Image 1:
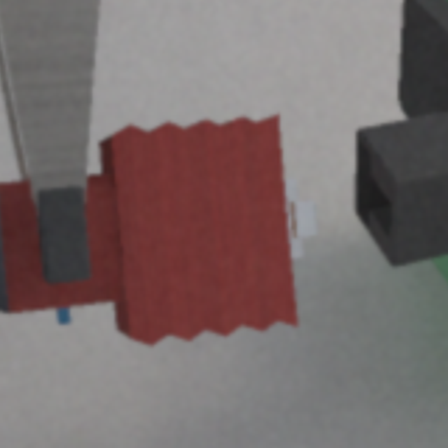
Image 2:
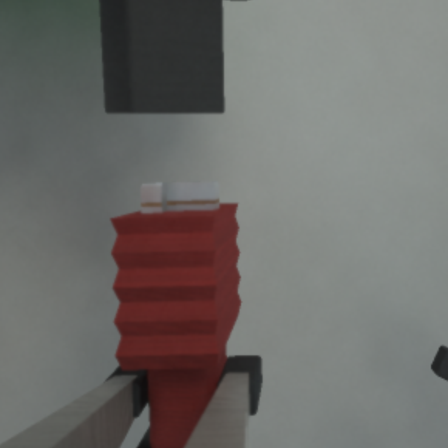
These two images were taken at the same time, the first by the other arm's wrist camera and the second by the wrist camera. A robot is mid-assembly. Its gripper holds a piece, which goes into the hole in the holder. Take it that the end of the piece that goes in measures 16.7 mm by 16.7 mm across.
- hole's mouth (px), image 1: (374, 198)
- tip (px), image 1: (304, 217)
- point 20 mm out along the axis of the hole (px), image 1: (286, 217)
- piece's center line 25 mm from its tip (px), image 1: (186, 229)
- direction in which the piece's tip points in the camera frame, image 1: [0.89, -0.10, 0.44]
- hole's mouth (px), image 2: (163, 113)
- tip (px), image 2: (183, 182)
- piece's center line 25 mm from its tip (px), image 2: (187, 280)
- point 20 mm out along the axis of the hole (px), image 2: (166, 193)
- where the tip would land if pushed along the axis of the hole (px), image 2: (181, 113)
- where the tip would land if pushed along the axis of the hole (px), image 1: (381, 201)
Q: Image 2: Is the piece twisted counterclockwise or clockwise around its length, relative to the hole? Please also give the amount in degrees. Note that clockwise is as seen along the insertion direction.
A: counterclockwise, 34°
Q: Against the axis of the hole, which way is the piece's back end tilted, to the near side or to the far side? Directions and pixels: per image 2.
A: near side
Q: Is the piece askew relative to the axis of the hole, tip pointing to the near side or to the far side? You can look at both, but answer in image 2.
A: far side
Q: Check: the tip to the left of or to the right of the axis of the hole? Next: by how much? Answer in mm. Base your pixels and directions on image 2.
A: right, 4.3 mm
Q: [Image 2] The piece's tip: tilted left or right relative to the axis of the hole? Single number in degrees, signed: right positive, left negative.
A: 0
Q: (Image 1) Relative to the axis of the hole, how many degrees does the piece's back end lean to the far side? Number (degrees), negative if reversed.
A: -2
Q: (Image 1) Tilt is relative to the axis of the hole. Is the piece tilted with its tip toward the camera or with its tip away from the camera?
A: It's tilted 2° with its tip away from the camera.
